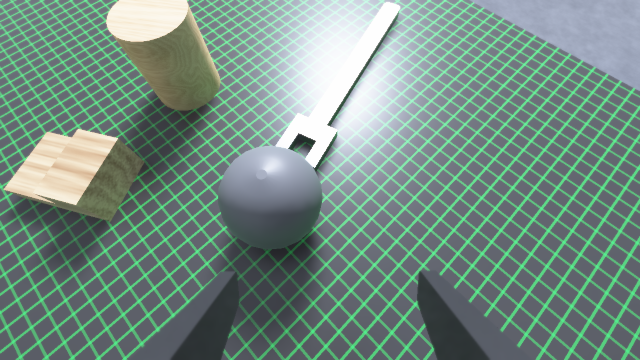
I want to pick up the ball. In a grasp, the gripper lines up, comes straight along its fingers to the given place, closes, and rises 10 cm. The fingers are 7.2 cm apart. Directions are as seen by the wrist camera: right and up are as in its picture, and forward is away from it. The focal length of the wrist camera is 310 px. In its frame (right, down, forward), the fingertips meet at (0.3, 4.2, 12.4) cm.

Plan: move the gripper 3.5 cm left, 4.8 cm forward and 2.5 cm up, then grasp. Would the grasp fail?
Yes.
